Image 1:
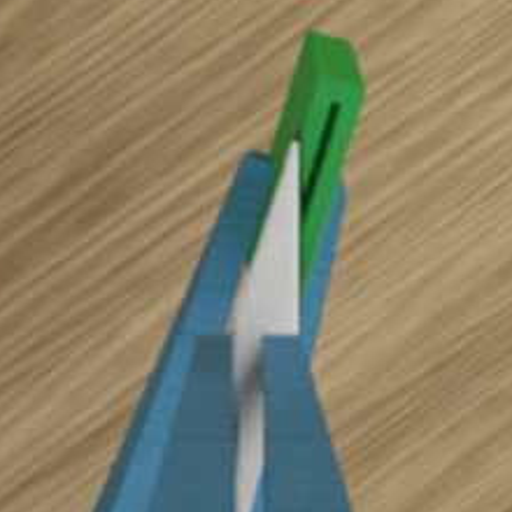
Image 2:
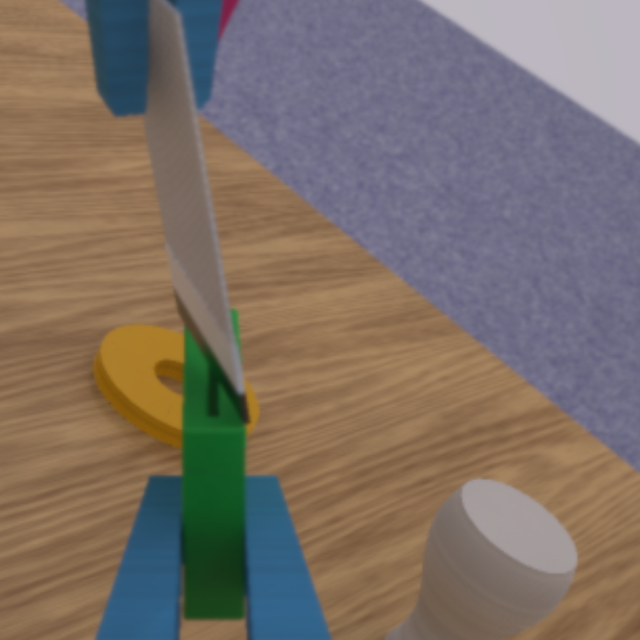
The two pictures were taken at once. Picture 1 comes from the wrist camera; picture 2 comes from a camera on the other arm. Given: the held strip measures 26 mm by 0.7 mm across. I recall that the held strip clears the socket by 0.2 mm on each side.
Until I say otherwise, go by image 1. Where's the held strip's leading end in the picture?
(299, 222)

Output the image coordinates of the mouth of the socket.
(307, 197)

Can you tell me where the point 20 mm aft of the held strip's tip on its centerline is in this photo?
(276, 299)

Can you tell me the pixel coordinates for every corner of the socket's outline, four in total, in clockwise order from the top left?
(331, 102), (340, 104), (282, 290), (274, 287)

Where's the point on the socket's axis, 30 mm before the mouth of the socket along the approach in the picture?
(321, 296)

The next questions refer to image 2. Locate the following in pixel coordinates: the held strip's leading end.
(211, 363)

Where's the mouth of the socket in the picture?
(212, 362)

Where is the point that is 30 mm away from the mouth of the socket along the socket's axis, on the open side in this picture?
(212, 118)

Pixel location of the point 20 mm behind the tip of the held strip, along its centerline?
(184, 211)

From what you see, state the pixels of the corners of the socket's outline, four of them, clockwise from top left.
(206, 316), (216, 316), (219, 415), (208, 415)

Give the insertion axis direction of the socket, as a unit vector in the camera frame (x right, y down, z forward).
[0.00, 0.96, 0.28]

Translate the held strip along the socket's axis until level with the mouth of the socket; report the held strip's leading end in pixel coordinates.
(211, 373)

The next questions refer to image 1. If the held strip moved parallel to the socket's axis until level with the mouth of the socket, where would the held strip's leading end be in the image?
(299, 218)

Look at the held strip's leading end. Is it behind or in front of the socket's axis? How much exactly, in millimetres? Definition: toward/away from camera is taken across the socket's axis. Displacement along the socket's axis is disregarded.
behind, 2.8 mm

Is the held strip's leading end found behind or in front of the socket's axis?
behind

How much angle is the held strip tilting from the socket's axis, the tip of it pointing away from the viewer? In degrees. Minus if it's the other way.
-3.2

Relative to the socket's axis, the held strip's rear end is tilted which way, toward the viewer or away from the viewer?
away

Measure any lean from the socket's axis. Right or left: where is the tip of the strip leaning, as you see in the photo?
right

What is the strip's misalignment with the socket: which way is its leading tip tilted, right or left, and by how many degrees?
Right, 10.9 degrees

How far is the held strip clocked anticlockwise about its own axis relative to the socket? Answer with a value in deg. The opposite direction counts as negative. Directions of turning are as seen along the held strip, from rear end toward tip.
16.3

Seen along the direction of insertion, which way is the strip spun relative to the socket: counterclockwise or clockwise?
It's spun counterclockwise.

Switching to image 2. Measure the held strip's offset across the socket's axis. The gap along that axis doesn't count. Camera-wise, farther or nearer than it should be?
Nearer

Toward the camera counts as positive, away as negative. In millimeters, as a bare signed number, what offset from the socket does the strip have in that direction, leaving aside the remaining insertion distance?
3.1
